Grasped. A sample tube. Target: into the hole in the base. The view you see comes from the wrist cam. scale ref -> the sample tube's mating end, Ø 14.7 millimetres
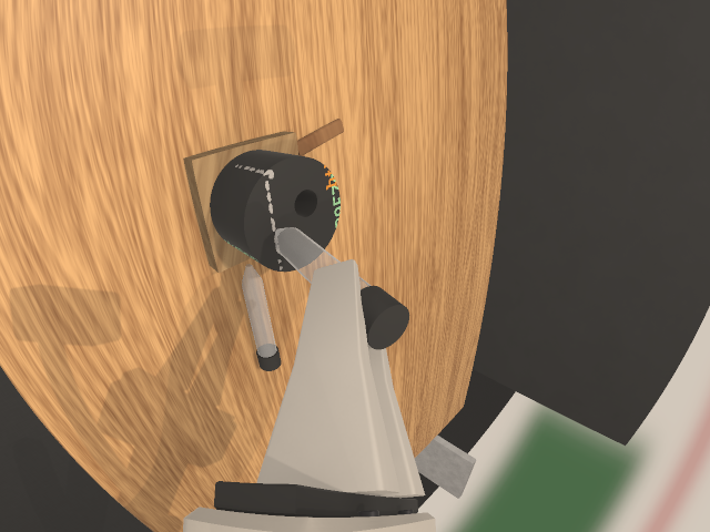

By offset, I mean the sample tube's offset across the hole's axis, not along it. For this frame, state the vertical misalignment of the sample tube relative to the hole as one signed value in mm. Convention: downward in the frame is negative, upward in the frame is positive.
-18.9 mm
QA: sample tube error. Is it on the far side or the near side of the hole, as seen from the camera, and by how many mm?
Near side, 11.6 mm
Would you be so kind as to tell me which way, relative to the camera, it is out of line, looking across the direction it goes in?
Toward the camera
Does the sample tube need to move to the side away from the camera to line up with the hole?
Yes
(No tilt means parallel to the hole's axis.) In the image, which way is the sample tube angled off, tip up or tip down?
Tip up
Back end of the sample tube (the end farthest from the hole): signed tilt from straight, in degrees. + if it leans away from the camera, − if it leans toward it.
-7°
